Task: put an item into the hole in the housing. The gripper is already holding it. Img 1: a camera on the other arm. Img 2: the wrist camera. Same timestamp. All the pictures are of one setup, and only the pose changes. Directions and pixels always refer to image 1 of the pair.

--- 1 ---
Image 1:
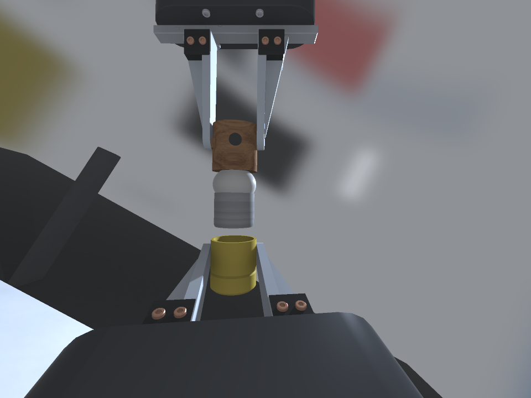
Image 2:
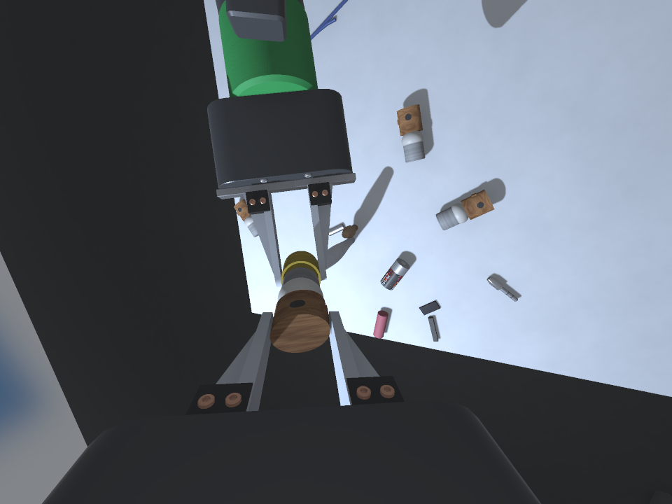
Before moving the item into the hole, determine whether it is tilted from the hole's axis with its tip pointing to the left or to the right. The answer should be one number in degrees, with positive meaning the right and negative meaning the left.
0.0
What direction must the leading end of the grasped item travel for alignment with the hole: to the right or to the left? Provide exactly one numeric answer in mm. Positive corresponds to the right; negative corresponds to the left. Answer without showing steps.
0.0
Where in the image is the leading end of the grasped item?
(234, 226)
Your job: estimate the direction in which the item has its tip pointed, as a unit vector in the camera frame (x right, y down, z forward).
[-0.01, 1.00, -0.01]
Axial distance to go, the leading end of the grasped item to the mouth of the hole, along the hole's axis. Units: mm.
8.7 mm

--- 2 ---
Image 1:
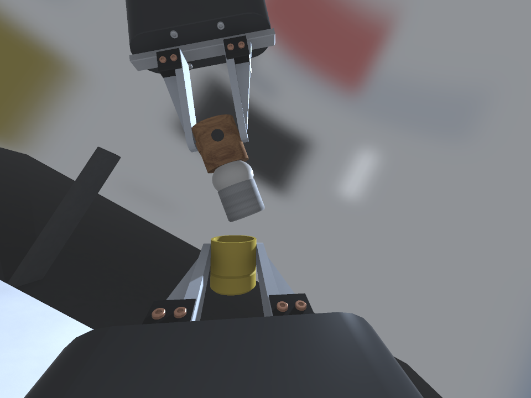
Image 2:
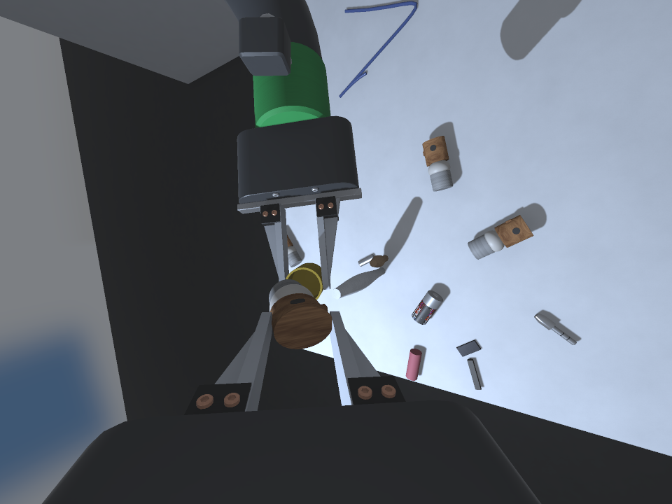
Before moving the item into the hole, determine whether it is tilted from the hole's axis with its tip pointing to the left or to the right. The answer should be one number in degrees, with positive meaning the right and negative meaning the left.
21.4
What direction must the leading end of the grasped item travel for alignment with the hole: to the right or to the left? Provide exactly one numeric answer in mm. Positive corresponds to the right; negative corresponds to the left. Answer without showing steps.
-9.2
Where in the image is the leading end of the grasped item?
(247, 215)
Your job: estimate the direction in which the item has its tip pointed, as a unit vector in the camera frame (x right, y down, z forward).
[0.35, 0.94, 0.01]
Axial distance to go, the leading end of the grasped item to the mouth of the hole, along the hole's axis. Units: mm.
15.9 mm

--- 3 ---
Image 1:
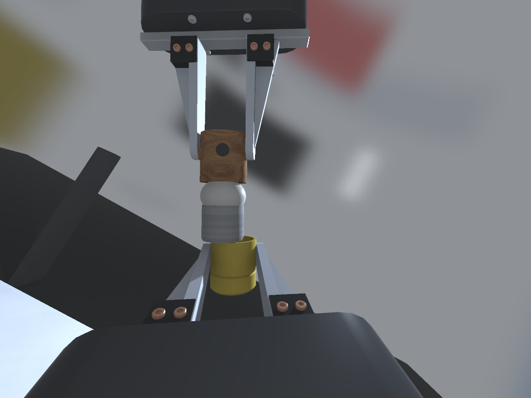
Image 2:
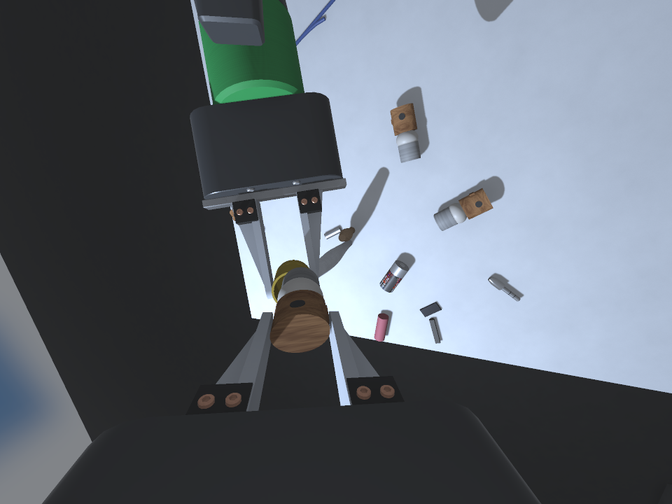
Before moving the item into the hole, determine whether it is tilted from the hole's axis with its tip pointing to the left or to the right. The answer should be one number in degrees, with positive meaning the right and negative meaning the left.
0.0
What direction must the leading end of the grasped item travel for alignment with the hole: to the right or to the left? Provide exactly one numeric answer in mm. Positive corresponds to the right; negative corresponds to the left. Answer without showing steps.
7.5
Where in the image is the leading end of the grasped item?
(222, 239)
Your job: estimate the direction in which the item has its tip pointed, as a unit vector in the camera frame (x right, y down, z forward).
[-0.01, 1.00, -0.01]
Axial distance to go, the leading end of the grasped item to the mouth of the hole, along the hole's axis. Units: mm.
0.5 mm

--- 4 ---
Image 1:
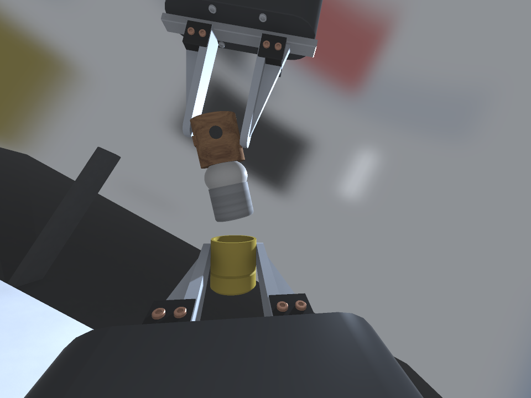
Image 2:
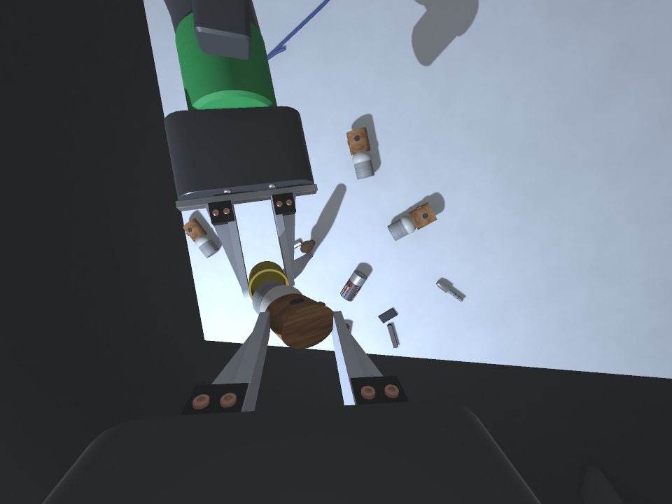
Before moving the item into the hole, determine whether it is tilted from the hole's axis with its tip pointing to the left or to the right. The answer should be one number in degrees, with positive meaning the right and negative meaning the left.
13.1
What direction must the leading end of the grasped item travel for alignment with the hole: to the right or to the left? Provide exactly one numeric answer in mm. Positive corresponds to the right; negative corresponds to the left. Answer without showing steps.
-0.6
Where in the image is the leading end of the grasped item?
(235, 216)
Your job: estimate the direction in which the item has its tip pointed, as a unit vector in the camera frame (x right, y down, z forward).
[0.20, 0.98, 0.09]
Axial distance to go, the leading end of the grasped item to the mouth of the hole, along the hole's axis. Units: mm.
14.8 mm

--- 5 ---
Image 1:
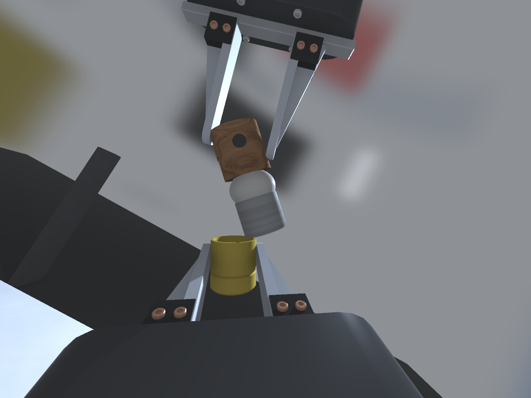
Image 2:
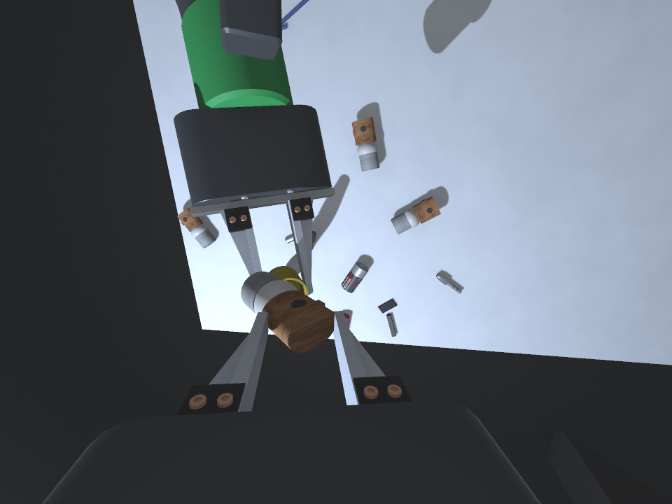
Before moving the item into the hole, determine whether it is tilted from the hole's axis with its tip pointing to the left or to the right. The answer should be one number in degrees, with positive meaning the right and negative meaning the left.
18.3
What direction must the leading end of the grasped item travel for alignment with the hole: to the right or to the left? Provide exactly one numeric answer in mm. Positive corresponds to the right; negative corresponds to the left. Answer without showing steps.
-21.4
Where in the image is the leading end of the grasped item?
(266, 231)
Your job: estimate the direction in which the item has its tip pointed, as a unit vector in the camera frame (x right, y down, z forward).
[0.30, 0.95, 0.00]
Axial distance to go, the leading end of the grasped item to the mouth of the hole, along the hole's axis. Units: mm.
7.0 mm

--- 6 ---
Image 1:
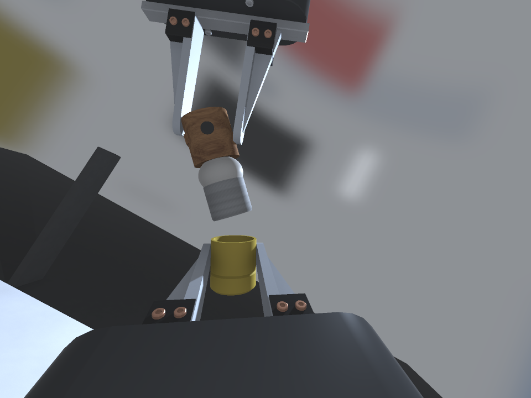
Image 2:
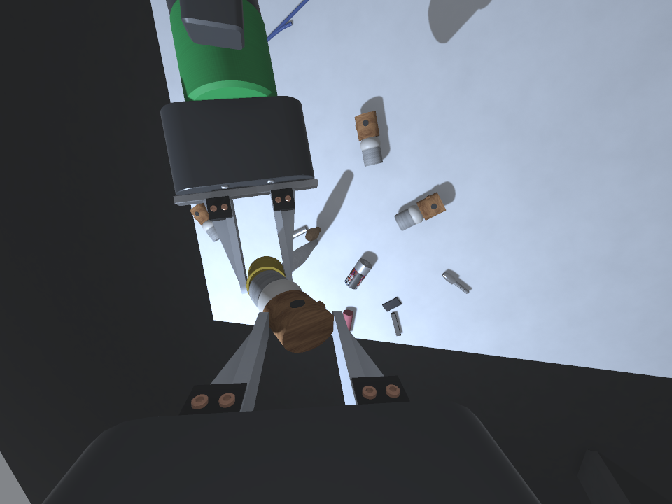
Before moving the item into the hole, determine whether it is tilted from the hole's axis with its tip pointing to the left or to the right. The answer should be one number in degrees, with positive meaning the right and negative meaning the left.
16.7
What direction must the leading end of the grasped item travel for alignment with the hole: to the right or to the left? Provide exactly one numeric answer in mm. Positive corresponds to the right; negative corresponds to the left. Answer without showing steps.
0.9
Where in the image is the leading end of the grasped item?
(232, 215)
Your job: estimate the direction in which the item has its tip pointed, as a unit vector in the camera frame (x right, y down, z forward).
[0.28, 0.96, 0.00]
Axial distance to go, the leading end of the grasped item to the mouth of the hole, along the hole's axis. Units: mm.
16.3 mm
